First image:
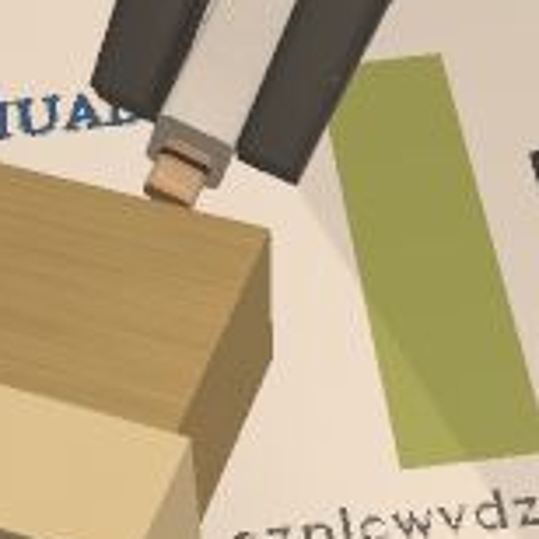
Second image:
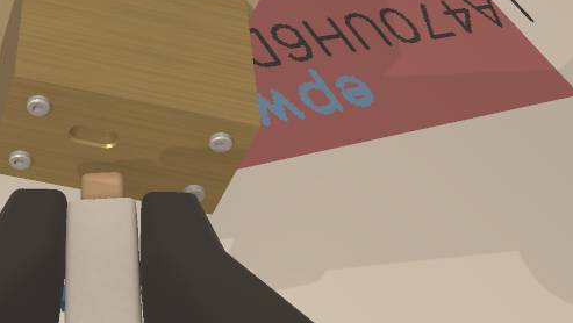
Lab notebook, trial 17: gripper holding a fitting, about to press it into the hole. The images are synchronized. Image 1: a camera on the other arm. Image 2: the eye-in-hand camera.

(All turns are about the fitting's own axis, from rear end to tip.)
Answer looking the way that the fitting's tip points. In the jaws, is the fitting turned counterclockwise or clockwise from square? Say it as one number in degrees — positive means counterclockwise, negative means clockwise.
5
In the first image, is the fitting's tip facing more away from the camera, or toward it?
toward
